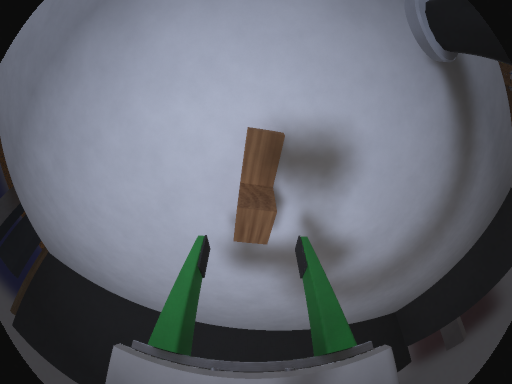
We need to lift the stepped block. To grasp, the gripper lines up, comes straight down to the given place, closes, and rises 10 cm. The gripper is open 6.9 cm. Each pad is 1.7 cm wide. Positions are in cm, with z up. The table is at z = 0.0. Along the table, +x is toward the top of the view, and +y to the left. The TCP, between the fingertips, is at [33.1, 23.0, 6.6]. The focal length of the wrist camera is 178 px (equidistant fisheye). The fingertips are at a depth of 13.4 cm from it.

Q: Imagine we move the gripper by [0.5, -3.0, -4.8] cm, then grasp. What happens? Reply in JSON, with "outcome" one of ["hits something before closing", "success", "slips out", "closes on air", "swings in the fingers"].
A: {"outcome": "hits something before closing"}

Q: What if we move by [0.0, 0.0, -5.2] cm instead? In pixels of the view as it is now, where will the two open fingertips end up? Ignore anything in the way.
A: [218, 202] and [287, 202]

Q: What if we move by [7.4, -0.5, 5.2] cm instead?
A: [153, 214] and [368, 214]
